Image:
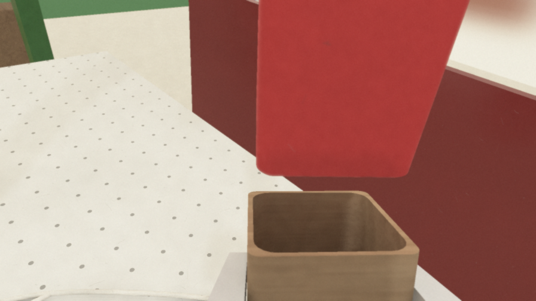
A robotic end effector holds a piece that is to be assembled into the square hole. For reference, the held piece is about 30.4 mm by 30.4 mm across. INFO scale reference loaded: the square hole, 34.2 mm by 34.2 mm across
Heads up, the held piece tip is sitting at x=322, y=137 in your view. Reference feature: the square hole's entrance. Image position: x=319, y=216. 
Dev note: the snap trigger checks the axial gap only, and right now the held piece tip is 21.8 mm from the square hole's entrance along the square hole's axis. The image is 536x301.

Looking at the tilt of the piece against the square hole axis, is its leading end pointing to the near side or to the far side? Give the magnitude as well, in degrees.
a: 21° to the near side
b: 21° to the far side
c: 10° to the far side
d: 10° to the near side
b

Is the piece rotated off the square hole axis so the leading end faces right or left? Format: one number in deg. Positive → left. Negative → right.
5

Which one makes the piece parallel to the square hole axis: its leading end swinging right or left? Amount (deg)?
right, 5°

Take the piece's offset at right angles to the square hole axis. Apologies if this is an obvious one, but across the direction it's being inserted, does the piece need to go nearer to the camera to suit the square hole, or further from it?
further

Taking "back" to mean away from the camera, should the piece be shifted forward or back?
back

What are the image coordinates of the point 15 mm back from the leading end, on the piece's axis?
x=332, y=76

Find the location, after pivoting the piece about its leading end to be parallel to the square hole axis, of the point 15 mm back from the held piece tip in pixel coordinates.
x=326, y=71

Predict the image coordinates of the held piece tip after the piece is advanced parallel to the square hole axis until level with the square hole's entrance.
x=317, y=224
